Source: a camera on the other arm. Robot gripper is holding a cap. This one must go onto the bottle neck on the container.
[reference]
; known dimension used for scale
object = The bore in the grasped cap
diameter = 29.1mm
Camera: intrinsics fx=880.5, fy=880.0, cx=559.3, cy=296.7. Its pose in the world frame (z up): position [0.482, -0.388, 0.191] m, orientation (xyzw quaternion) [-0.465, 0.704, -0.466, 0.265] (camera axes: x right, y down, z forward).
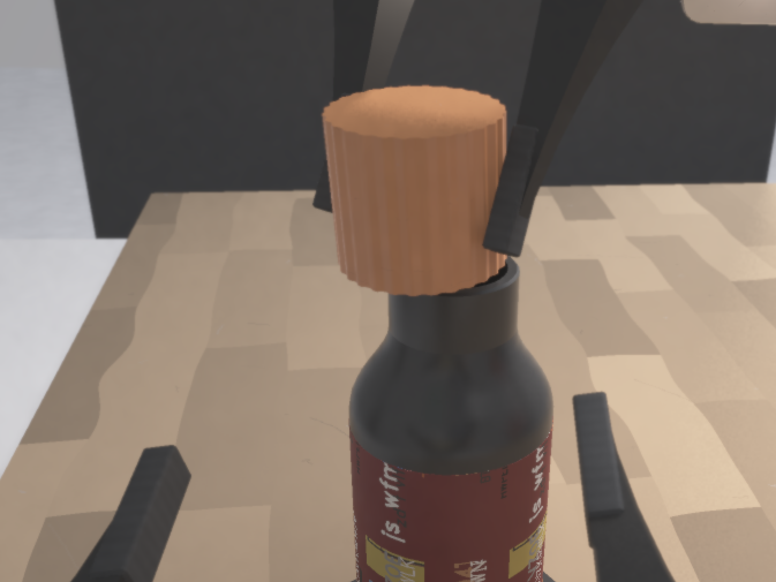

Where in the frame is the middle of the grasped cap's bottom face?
(423, 256)

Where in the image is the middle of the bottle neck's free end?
(454, 266)

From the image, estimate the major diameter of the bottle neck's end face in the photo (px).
127 px

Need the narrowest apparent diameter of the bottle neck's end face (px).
50 px

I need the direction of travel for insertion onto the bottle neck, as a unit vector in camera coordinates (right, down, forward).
[-0.06, 0.90, 0.43]

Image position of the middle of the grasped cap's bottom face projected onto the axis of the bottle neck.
(454, 251)

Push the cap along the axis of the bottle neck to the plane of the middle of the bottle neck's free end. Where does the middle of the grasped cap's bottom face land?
(423, 270)

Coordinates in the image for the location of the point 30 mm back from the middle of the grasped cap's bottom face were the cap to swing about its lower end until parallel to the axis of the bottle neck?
(422, 110)

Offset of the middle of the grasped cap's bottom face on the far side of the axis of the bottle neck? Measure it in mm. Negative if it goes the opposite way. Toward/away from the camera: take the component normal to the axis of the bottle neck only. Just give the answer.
-2.6

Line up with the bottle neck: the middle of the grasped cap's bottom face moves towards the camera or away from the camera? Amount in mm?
away, 2.6 mm

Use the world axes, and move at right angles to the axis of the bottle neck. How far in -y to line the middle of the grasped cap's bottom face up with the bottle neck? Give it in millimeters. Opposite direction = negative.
6.8

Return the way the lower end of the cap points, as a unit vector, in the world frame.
[0.03, -0.06, -1.00]

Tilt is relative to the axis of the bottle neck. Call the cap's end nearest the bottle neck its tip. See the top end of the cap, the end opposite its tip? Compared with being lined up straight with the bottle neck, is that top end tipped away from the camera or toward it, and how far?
Toward the camera, 3 degrees.

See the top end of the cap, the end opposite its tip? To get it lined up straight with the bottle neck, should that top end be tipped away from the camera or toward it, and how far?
Away from the camera, 3 degrees.

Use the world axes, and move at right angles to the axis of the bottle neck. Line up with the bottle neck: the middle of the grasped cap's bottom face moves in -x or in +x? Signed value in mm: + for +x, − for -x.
0.5

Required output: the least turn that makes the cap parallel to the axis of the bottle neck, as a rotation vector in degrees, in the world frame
[3, 2, 0]
